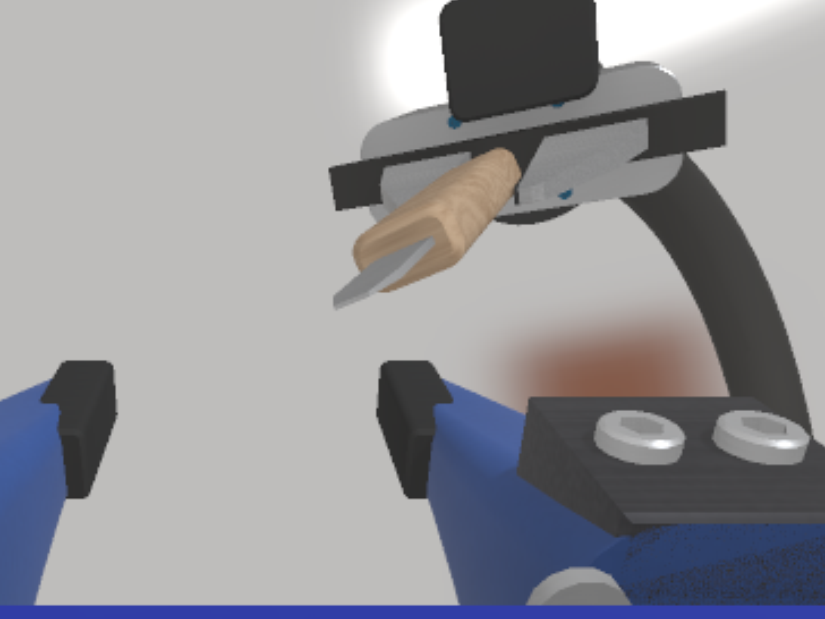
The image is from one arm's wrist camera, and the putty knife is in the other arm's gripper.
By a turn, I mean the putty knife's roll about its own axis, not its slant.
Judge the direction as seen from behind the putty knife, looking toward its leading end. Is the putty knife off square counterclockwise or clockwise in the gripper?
clockwise
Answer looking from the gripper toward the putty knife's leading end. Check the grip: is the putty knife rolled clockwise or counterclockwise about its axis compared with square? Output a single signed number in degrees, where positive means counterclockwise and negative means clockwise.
-16
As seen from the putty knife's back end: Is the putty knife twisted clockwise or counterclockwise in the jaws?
clockwise
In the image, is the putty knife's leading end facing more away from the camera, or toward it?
toward
